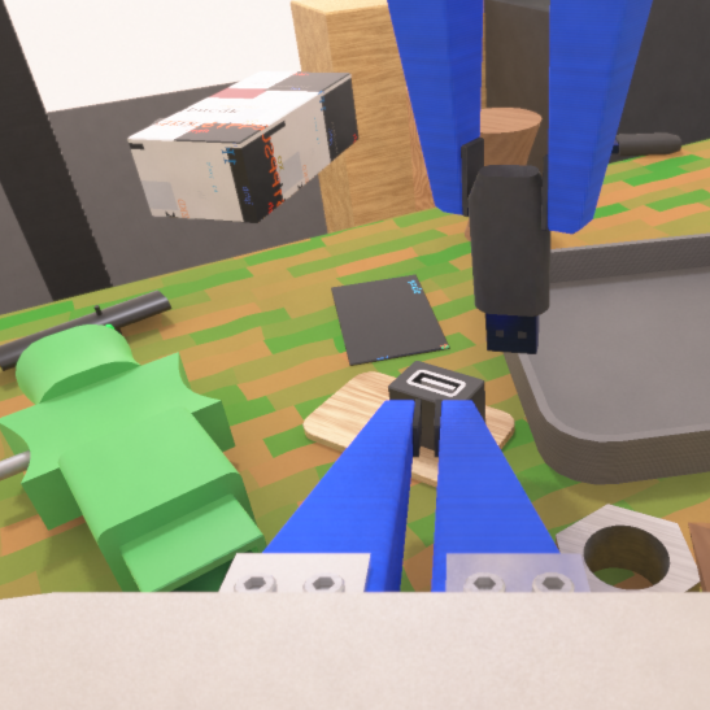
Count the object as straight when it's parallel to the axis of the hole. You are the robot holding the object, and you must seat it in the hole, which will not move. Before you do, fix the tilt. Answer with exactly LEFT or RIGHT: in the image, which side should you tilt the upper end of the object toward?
RIGHT
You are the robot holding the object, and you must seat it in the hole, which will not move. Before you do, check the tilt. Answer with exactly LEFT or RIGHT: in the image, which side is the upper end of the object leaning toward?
LEFT
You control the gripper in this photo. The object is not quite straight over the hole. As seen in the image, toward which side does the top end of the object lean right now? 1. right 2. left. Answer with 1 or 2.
2
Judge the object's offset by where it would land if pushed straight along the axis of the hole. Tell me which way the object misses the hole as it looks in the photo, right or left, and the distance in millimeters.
Right, 19 millimeters
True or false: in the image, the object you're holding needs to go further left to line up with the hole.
True
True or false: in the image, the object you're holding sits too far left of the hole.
False
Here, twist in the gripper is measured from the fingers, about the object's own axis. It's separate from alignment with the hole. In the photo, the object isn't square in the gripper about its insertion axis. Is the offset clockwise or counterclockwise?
Counterclockwise
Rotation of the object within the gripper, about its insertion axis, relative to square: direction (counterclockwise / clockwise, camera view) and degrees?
counterclockwise, 18°
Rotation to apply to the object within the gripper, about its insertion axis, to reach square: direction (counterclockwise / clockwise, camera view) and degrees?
clockwise, 18°
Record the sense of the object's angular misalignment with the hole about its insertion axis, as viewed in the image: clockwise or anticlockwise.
anticlockwise
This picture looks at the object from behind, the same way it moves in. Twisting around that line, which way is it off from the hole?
Counterclockwise.
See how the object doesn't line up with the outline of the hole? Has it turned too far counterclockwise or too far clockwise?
counterclockwise
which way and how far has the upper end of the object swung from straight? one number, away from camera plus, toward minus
-6°
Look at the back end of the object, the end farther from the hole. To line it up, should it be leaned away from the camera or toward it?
Away
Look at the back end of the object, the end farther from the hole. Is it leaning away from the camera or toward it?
Toward it
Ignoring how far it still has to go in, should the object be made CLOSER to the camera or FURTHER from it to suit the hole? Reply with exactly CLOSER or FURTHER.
FURTHER
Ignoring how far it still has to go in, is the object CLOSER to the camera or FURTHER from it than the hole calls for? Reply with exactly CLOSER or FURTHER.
CLOSER
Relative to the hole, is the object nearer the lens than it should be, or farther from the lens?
Nearer
